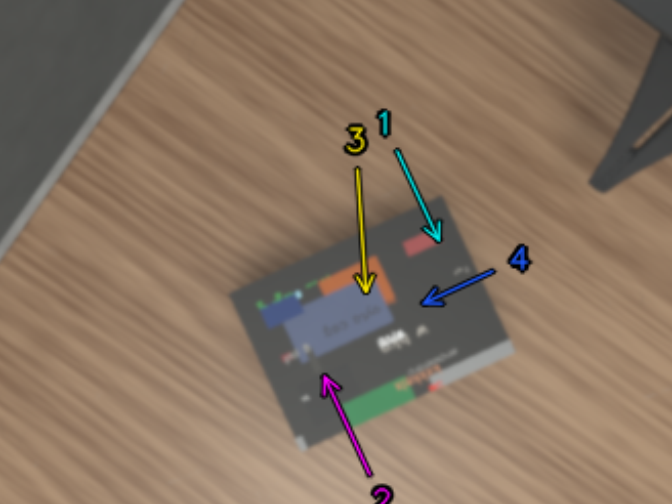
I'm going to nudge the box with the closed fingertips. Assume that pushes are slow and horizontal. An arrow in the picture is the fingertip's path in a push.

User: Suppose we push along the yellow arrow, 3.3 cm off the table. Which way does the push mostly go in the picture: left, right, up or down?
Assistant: down

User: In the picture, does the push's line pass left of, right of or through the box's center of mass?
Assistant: Through it

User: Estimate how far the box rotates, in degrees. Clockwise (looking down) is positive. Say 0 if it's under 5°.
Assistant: 0
